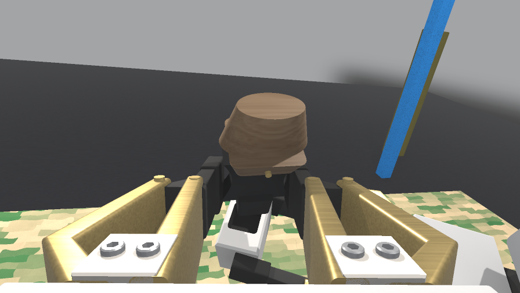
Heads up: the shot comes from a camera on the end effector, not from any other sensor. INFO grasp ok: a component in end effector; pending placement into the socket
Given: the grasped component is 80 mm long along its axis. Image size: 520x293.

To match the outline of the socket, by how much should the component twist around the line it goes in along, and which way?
Clockwise, 23°.
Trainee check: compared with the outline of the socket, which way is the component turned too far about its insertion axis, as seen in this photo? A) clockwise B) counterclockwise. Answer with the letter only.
B
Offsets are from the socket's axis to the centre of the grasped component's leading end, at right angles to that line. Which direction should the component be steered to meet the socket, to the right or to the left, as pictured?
It should be steered to the left.
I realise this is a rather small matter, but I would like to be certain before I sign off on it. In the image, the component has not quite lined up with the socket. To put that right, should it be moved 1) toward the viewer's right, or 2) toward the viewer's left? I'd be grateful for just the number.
2
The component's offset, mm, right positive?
4.2 mm
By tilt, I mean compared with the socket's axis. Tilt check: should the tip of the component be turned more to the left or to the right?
right
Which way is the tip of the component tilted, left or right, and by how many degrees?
Left, 7 degrees
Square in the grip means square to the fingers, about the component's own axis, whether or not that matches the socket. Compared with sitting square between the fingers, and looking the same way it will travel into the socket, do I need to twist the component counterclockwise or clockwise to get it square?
clockwise
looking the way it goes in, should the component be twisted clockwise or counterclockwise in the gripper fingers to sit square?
clockwise
